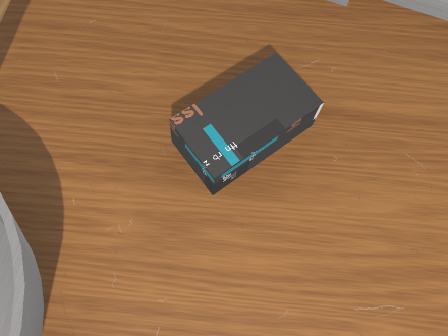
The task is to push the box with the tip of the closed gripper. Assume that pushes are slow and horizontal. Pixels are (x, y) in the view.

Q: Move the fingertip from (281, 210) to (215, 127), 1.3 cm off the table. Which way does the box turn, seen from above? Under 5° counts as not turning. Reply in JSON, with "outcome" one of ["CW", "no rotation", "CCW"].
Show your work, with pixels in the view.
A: In the view, it goes mostly up.
The center of mass is at (245, 122).
The push's line passes left of the center of mass.
Pushing up, left of the center of mass, turns it clockwise.
Answer: {"outcome": "CW"}
